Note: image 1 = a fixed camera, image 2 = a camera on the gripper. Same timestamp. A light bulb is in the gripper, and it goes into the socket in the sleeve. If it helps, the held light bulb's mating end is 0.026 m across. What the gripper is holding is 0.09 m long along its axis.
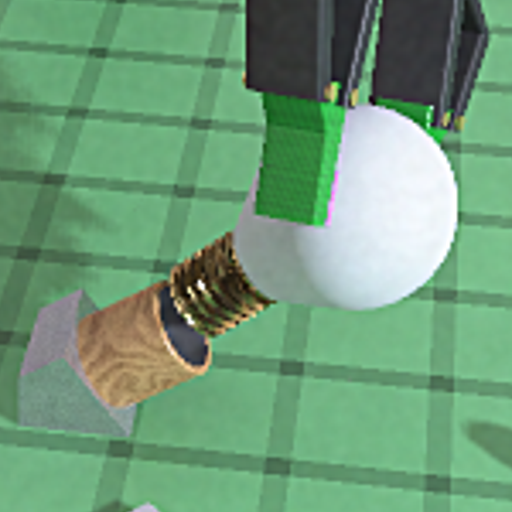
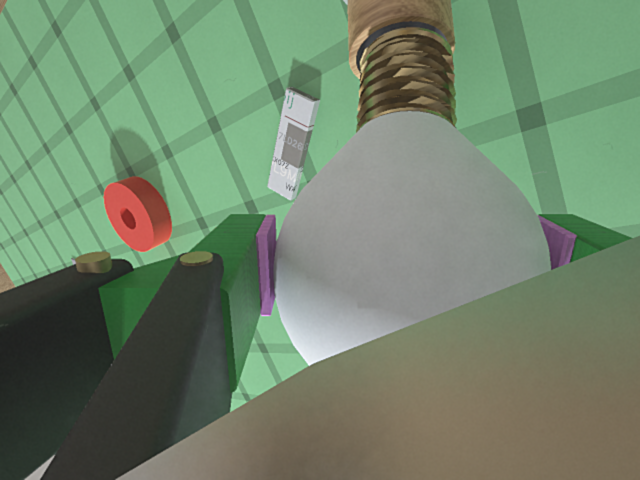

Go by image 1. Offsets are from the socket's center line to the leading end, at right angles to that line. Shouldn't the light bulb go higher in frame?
No

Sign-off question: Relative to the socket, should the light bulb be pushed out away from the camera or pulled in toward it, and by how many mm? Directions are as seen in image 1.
In toward the camera, 1.0 mm

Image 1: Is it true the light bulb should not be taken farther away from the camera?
Yes

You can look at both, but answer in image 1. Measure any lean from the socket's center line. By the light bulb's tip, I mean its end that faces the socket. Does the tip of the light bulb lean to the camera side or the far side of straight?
It leans to the far side, by 4°.

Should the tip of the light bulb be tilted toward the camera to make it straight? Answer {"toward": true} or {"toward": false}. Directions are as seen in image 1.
{"toward": true}

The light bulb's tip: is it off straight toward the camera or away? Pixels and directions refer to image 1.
Away, by 4°.

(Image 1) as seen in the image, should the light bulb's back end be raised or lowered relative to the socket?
it should be lowered.

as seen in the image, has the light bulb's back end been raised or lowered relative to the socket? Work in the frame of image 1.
it's been raised.

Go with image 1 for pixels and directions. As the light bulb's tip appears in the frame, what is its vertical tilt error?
Tip tilted down
